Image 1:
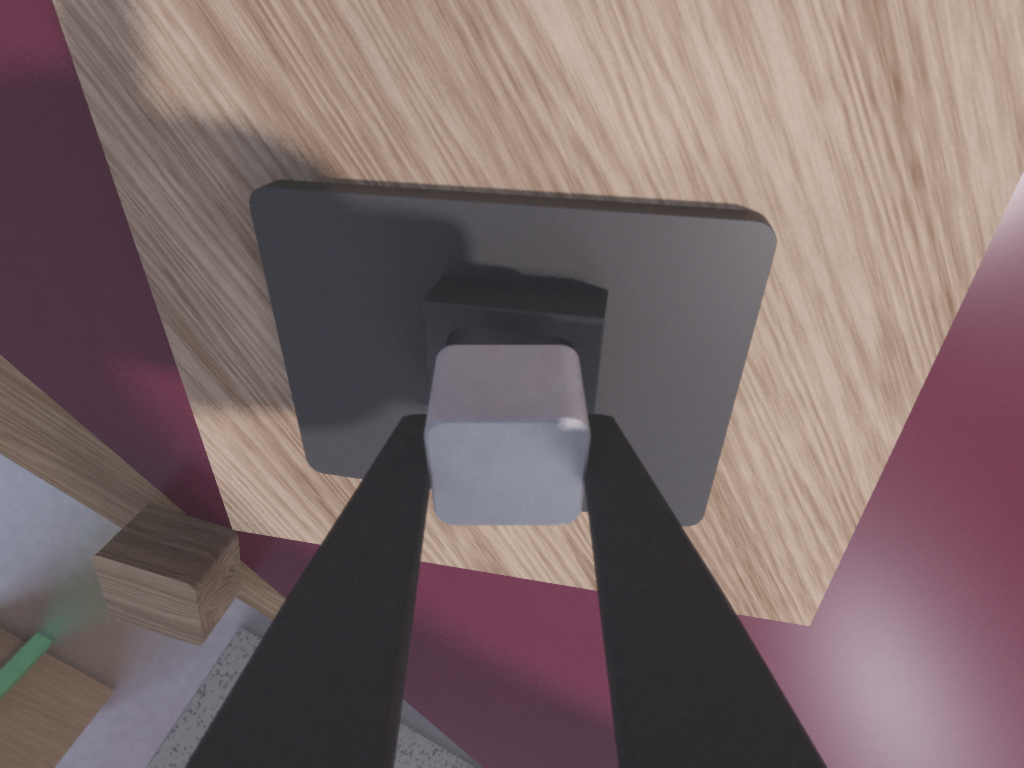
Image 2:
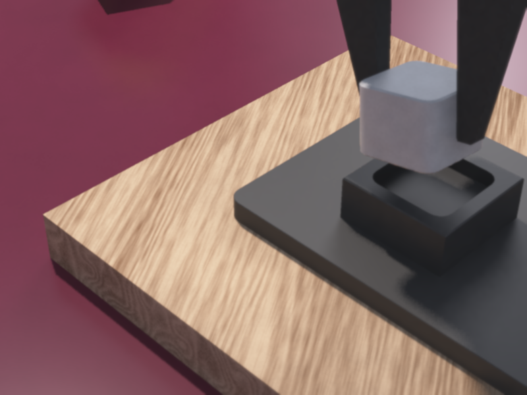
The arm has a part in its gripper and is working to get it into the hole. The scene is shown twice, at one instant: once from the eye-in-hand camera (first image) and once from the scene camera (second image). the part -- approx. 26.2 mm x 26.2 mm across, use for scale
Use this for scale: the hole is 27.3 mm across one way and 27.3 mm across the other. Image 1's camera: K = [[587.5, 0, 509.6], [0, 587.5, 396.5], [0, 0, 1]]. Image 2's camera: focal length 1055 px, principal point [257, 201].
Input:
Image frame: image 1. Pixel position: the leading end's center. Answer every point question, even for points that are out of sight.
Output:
[507, 398]
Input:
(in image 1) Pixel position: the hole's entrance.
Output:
[509, 388]
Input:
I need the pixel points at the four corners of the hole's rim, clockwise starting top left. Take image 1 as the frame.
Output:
[445, 325], [577, 338], [568, 447], [450, 431]
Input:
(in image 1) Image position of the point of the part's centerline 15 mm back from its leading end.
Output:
[507, 454]
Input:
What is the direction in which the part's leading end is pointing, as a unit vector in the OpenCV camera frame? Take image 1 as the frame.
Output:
[0.00, -0.64, 0.77]
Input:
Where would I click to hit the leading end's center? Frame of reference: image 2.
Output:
[421, 149]
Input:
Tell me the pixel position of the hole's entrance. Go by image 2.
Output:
[433, 177]
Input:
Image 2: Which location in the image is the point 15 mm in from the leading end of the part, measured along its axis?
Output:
[421, 99]
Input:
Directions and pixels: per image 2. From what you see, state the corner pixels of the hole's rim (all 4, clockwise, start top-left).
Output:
[365, 177], [425, 139], [501, 177], [442, 220]
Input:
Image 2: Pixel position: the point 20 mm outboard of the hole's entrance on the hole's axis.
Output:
[440, 119]
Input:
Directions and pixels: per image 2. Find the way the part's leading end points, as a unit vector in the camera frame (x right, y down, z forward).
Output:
[0.05, 0.90, 0.43]
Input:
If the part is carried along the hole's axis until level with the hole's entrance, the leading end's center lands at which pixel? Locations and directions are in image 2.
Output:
[417, 182]
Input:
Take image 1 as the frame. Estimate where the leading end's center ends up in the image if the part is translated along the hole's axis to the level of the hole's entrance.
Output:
[518, 369]
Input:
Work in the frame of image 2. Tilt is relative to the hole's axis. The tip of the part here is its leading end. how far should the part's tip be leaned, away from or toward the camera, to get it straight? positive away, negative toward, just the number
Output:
+12°
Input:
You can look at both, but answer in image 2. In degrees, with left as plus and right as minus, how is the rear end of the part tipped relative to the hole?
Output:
+5°
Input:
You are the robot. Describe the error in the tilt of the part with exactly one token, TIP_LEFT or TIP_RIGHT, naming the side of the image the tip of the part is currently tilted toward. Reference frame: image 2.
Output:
TIP_RIGHT
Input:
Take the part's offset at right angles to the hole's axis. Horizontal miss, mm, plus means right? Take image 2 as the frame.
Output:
-4.3 mm
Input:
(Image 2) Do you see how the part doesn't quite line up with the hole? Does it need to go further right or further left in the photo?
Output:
It needs to go further right.
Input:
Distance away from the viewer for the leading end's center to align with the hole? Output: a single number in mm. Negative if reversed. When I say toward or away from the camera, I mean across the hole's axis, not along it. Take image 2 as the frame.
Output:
3.1
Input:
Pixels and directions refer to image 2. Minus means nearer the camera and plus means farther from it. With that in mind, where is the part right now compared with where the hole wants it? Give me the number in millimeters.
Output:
-3.1 mm
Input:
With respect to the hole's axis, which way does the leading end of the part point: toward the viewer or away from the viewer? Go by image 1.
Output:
toward
